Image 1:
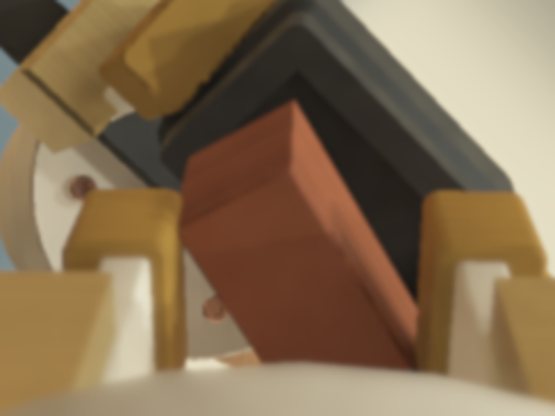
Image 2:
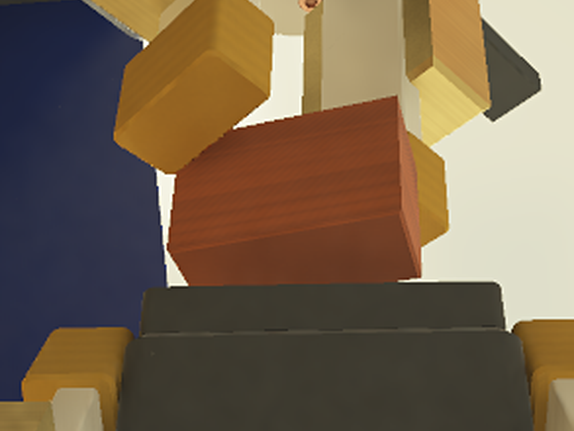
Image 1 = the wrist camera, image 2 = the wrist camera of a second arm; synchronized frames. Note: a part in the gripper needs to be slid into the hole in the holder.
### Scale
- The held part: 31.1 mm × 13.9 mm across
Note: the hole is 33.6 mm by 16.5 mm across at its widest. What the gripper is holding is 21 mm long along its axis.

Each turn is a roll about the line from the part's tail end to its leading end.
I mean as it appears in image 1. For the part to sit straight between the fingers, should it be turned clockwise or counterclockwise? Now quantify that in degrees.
clockwise, 30°
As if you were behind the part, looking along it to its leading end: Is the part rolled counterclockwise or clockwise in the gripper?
counterclockwise
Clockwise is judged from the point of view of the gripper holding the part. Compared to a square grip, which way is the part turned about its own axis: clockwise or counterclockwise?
counterclockwise
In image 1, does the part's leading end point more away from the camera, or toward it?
away
